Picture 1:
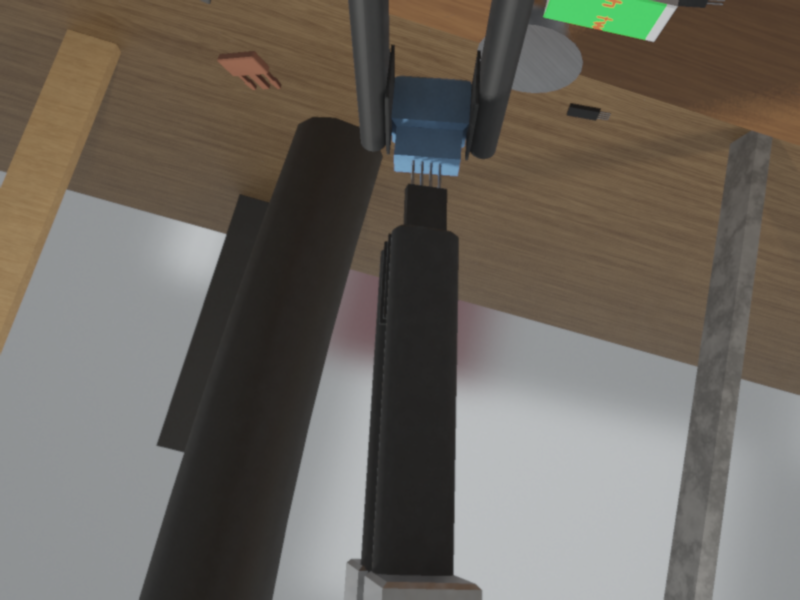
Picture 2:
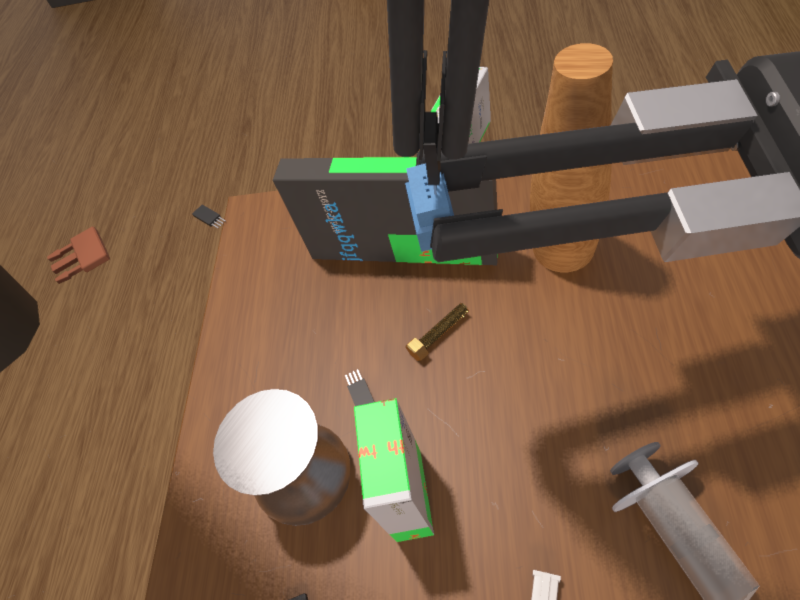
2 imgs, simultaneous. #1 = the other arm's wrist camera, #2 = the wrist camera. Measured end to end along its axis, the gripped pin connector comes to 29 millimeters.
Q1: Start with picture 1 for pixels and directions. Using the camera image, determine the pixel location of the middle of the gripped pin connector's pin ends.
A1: (426, 162)

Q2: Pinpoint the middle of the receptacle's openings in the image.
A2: (426, 165)

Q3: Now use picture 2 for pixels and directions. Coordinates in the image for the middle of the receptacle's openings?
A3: (427, 186)

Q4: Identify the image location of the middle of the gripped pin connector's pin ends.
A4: (436, 183)

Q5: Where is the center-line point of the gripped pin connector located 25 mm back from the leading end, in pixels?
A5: (431, 136)

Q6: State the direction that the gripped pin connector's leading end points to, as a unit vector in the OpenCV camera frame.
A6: [0.11, 0.35, 0.93]

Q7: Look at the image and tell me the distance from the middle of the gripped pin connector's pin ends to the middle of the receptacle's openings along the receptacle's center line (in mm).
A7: 0.5 mm

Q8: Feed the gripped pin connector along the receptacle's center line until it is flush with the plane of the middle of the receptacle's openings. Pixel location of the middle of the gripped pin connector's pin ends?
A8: (436, 184)

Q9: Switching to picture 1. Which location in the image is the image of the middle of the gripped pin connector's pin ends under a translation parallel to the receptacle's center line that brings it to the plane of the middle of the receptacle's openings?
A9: (426, 160)

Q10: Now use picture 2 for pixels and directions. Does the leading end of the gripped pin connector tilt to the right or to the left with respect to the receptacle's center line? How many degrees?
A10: left, 2.0°

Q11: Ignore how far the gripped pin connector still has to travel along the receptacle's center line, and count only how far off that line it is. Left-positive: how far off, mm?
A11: -3.1 mm

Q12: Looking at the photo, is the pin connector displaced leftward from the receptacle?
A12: No

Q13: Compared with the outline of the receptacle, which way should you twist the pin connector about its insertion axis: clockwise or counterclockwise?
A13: Twist it counterclockwise.

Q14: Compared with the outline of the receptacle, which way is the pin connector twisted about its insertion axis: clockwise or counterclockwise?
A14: It's twisted clockwise.

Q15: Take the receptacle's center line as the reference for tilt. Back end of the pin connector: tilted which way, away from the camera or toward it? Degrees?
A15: Toward the camera, 2.7°

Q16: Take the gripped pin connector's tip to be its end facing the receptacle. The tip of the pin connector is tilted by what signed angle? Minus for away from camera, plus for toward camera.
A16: -2.7°

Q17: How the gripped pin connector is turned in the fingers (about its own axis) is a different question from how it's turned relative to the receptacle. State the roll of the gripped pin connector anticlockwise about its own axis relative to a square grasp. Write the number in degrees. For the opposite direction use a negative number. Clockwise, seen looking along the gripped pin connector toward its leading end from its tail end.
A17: 0.3

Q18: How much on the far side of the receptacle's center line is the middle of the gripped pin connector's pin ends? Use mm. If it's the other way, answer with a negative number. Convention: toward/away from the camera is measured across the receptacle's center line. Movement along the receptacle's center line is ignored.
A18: 0.2

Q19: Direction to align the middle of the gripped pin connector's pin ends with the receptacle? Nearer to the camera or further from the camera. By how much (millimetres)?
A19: nearer, 0.2 mm

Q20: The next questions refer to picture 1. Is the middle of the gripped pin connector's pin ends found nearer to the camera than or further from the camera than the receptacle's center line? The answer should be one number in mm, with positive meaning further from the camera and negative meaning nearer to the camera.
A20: -3.1

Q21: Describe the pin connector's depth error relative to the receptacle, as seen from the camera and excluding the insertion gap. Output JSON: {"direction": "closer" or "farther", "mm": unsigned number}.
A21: {"direction": "closer", "mm": 3.1}

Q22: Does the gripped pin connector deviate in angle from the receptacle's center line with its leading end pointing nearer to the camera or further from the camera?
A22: further
